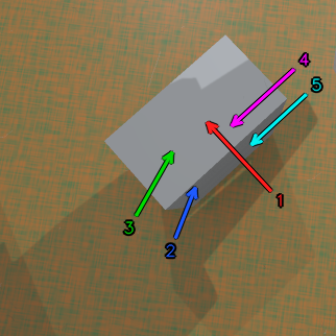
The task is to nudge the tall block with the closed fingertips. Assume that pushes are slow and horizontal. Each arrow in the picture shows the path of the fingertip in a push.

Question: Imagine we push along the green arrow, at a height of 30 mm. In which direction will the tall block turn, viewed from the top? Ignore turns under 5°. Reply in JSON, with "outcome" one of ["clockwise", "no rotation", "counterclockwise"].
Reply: {"outcome": "clockwise"}
